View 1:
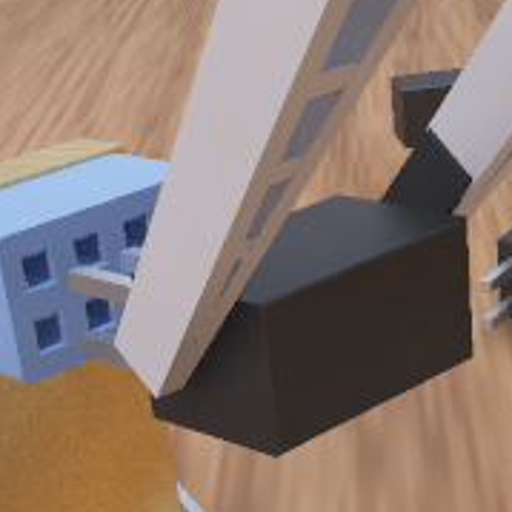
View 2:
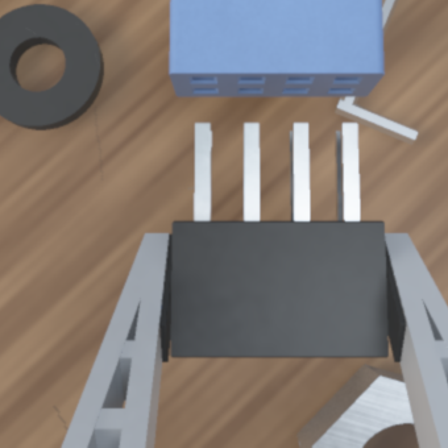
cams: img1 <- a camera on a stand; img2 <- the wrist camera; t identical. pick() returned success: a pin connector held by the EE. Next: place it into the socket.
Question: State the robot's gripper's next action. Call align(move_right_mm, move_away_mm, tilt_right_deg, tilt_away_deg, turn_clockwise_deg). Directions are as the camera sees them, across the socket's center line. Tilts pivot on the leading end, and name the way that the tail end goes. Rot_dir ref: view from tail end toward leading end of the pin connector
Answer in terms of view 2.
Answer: align(0.0, 0.3, 0, 0, 0)
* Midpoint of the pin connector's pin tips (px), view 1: (157, 280)
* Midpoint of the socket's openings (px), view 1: (119, 273)
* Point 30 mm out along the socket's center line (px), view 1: (286, 314)
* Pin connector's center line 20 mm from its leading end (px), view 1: (270, 308)
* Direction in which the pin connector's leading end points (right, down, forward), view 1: [-0.72, -0.30, 0.63]
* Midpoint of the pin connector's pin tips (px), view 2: (274, 128)
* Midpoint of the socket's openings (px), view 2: (274, 85)
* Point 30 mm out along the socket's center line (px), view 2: (275, 263)
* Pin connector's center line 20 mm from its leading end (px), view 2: (275, 248)
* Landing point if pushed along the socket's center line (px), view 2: (274, 85)
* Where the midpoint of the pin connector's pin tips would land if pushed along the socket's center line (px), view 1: (119, 271)
